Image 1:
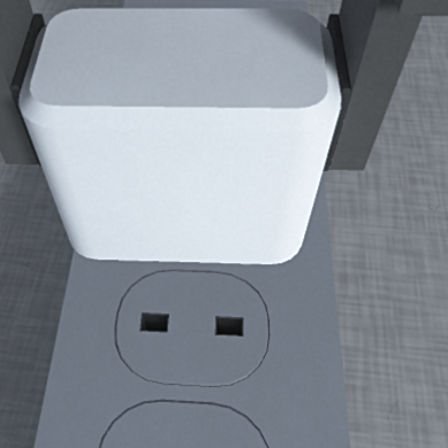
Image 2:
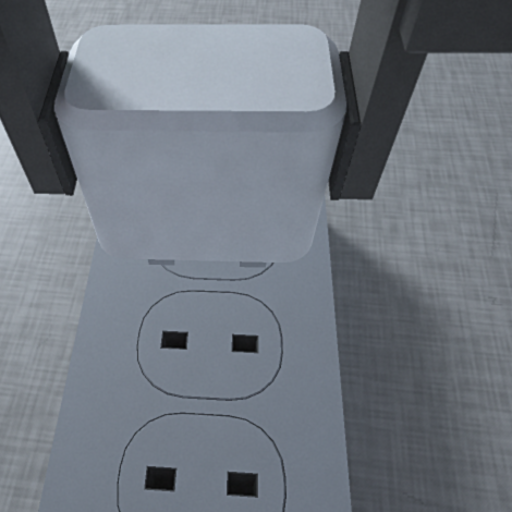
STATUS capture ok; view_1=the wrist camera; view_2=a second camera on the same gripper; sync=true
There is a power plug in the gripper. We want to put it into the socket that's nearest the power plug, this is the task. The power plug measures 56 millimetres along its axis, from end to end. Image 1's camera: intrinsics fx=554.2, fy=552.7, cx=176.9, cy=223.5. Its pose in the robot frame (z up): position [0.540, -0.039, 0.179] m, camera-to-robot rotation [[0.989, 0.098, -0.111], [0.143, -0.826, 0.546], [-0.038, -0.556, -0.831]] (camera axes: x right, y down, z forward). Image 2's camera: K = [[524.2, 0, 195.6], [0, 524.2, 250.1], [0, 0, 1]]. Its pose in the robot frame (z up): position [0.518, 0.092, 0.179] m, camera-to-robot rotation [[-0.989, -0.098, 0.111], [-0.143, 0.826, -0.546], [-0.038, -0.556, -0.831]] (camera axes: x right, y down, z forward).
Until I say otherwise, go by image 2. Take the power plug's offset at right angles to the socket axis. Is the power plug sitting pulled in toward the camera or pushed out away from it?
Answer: Pushed out away from the camera, 2.3 mm.
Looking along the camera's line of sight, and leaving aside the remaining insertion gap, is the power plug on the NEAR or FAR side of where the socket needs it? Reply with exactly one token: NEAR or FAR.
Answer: FAR
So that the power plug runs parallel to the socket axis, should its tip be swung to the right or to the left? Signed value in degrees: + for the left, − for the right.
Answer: 0
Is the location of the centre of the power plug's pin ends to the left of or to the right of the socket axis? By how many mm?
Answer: right, 0.2 mm
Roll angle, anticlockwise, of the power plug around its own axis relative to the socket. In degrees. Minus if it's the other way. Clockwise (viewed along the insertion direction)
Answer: 1
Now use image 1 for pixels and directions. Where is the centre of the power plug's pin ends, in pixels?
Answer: [188, 256]
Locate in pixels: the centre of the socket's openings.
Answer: [191, 324]
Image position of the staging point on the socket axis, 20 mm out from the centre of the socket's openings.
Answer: [190, 293]
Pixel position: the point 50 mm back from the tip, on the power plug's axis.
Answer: [180, 88]
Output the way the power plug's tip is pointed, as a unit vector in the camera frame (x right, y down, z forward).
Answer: [0.04, 0.56, 0.83]
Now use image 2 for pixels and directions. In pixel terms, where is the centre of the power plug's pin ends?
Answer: [207, 260]
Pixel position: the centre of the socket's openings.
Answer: [209, 341]
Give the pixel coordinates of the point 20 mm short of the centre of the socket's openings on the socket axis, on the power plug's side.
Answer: [208, 312]
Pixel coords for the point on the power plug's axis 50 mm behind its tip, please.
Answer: [201, 97]
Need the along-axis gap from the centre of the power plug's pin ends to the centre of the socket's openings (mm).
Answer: 43.3 mm
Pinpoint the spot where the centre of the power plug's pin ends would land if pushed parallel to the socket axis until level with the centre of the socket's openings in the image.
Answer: [210, 334]
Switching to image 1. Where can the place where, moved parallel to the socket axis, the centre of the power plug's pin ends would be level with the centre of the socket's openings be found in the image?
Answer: [191, 331]
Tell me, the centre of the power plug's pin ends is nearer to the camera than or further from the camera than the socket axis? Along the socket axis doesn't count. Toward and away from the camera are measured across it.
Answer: nearer
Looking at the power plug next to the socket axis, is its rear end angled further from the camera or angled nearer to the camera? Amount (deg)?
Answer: 0 deg
